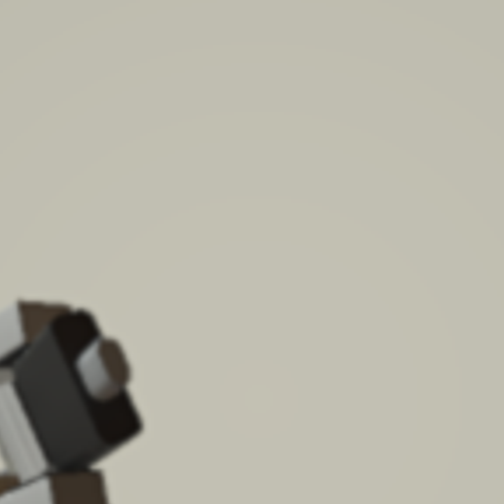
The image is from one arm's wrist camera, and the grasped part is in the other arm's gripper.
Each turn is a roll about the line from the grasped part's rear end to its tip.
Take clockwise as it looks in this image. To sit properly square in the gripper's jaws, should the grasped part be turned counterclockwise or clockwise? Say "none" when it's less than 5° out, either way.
Clockwise

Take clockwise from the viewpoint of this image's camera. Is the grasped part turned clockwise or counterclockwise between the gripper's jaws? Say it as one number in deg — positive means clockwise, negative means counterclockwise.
-14

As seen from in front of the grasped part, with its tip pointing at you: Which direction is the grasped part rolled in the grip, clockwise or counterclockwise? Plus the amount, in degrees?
Counterclockwise, 14°

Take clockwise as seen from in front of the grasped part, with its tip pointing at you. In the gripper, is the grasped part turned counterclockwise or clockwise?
Counterclockwise
